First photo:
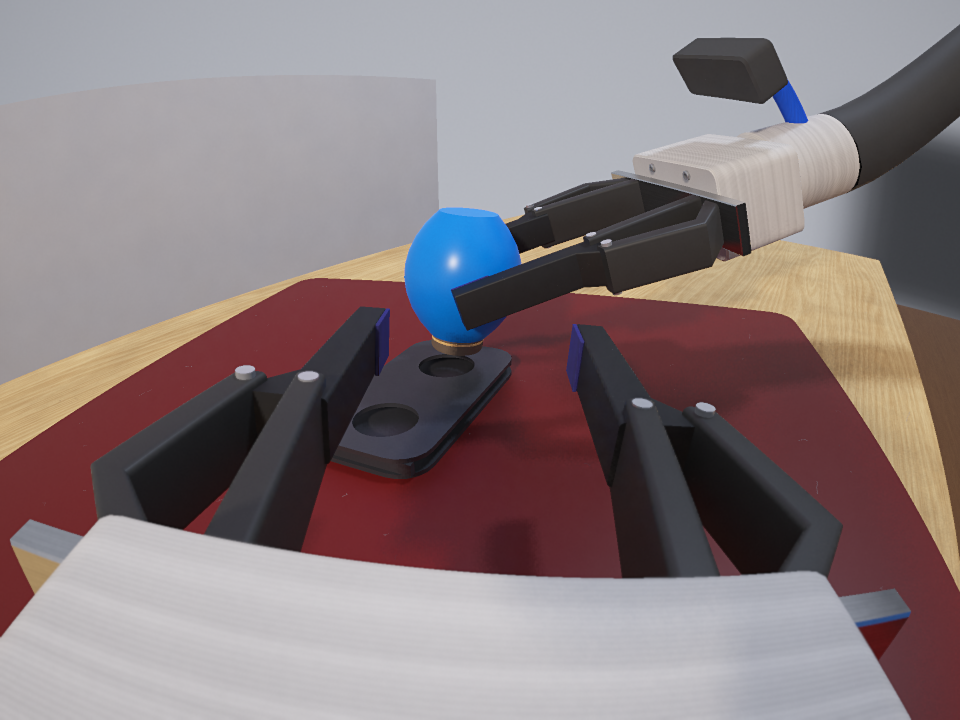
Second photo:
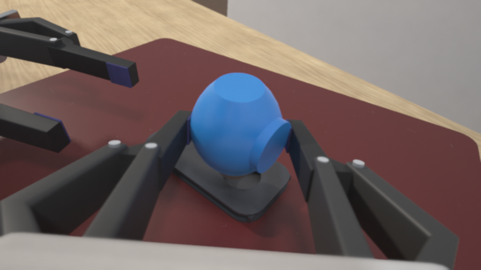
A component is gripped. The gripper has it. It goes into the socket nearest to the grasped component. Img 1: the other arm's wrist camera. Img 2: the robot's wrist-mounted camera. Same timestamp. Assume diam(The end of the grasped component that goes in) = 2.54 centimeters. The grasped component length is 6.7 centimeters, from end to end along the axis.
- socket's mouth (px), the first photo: x=446, y=365
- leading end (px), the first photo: x=456, y=346
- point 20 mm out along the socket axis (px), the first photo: x=445, y=328
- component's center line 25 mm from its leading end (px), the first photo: x=461, y=298
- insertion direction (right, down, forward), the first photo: [0.01, 0.92, 0.40]
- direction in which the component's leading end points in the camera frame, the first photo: [-0.10, 0.92, 0.39]
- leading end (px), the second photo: x=233, y=165
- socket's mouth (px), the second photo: x=242, y=174
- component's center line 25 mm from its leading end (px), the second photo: x=235, y=140
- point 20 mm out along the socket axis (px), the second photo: x=244, y=154
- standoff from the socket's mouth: 13 mm
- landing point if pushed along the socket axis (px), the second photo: x=232, y=177
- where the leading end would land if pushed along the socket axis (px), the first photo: x=457, y=369
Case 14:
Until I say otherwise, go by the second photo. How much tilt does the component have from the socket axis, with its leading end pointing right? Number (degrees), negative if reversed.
1
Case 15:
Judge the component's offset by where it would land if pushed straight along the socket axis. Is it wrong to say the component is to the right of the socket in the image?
Yes
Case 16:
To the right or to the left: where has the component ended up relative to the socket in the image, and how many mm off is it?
To the left, 7 mm
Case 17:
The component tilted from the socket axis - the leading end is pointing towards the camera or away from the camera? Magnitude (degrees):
6° away
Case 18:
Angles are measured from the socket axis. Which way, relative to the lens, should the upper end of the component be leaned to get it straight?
Away from the lens
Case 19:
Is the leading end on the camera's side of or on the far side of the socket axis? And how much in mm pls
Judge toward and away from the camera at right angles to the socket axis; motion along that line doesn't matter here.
5 mm to the camera's side
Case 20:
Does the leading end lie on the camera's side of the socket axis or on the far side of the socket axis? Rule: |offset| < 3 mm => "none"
camera's side
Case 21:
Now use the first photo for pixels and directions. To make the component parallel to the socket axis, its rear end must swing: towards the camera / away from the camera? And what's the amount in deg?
0°
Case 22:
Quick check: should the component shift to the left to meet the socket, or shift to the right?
It should shift to the left.
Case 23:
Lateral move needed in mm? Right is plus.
-6 mm
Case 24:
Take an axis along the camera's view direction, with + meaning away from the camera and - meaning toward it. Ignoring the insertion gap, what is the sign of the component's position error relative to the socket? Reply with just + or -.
-
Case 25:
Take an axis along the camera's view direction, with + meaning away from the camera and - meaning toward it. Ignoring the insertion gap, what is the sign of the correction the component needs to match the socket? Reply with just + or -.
+
